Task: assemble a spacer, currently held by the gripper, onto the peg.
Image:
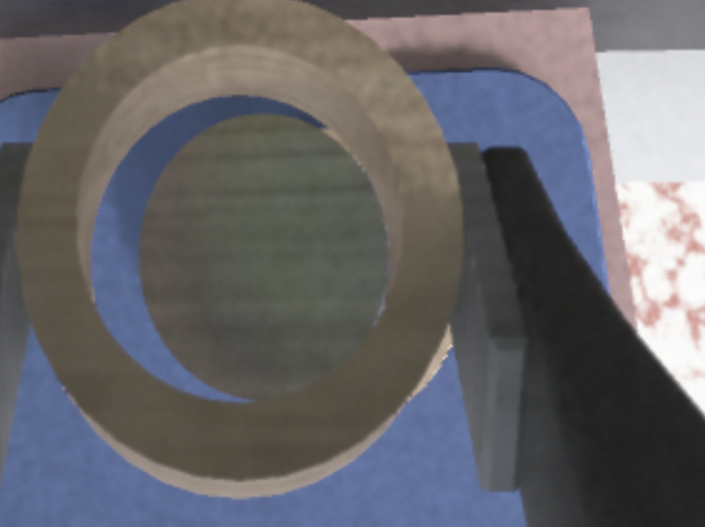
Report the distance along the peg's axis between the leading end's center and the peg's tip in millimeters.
Hard to tell when looking along the axis: roughly 0 to 13 mm. A look from the side would settle it.
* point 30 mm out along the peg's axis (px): (185, 227)
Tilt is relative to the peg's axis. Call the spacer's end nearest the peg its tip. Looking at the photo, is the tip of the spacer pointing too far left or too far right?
It's pointing too far left.
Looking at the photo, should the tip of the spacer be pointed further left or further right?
It should be pointed further right.
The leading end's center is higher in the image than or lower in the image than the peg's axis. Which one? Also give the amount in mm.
0.3 mm lower
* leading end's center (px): (240, 247)
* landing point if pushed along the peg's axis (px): (260, 253)
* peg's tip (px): (261, 249)
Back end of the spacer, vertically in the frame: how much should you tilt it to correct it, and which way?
10°, down
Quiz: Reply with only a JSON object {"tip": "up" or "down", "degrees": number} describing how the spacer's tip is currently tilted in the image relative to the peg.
{"tip": "down", "degrees": 10}
